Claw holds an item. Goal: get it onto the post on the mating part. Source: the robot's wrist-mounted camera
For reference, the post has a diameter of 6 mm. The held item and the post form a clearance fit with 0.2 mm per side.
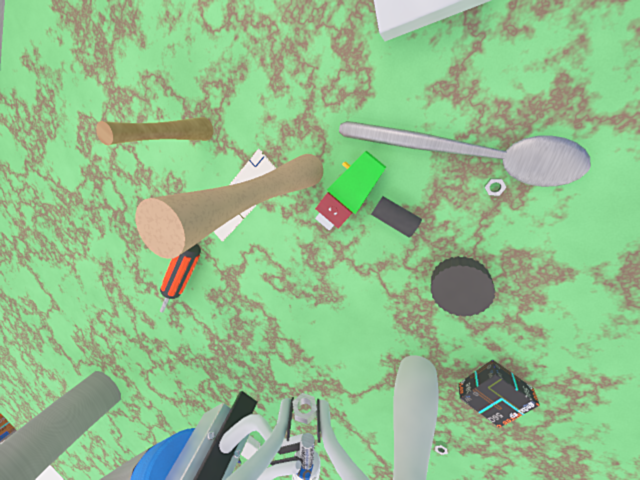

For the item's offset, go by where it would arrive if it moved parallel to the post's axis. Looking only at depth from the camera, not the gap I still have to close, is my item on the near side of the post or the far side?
It's on the far side.
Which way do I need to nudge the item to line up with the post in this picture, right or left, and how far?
Right, 1.8 mm
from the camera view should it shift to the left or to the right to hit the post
to the right
